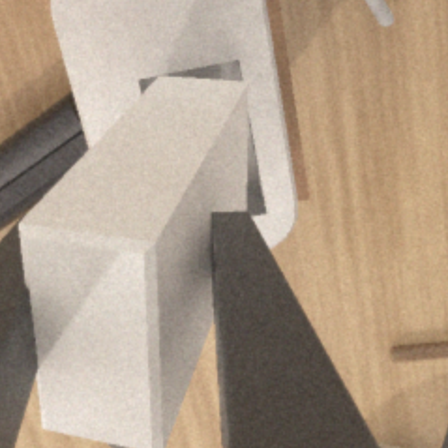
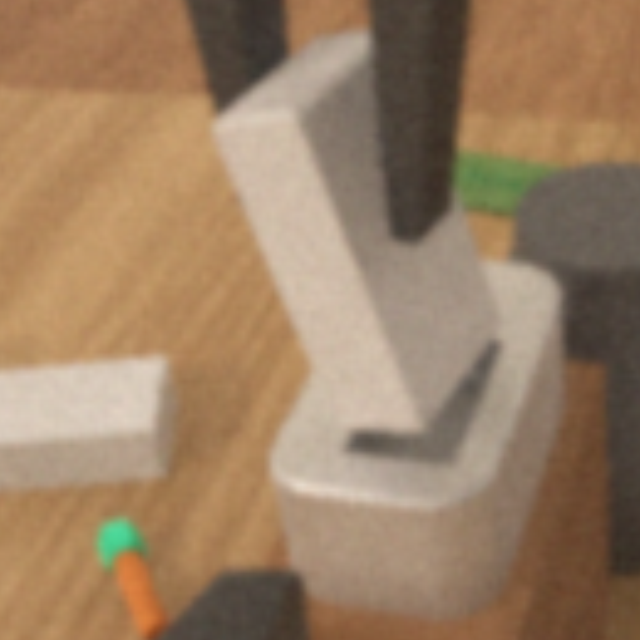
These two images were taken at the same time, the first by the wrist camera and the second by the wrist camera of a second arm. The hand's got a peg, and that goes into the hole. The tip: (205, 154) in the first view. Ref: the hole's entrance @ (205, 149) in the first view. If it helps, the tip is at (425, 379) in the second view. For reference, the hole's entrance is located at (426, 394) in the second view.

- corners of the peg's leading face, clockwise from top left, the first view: (167, 79), (243, 85), (241, 224), (170, 215)
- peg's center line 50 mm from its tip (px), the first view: (127, 286)
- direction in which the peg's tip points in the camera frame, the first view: [0.28, -0.37, 0.88]
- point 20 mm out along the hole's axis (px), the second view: (416, 311)
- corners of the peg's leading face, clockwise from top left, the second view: (428, 332), (497, 331), (422, 431), (350, 429)
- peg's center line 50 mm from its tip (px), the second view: (334, 147)
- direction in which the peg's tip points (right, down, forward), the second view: [0.27, 0.81, 0.52]
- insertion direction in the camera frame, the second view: [0.02, 0.76, 0.64]
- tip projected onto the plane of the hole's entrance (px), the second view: (427, 393)
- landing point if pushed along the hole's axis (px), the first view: (204, 147)

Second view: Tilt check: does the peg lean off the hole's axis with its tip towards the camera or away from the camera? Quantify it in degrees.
towards, 9.3 degrees

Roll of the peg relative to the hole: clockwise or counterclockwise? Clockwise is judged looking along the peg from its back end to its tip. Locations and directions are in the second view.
clockwise

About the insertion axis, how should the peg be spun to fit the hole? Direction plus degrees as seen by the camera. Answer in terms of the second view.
CCW 10.5°

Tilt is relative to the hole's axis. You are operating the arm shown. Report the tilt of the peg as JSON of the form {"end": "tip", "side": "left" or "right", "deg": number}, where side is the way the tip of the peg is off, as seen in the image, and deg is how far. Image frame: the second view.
{"end": "tip", "side": "right", "deg": 13.2}

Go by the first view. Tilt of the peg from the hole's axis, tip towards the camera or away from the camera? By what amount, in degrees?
away, 2.3 degrees

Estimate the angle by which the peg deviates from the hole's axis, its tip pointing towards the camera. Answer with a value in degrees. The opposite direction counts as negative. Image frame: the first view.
-2.3
